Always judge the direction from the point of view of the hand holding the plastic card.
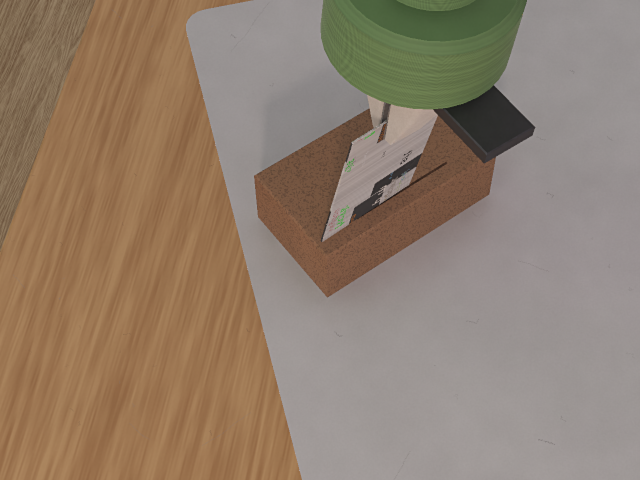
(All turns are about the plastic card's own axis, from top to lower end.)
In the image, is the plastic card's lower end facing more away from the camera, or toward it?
away
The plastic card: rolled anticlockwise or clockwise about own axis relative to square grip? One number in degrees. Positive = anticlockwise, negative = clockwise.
3
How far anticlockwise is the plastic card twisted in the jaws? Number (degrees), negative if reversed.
3
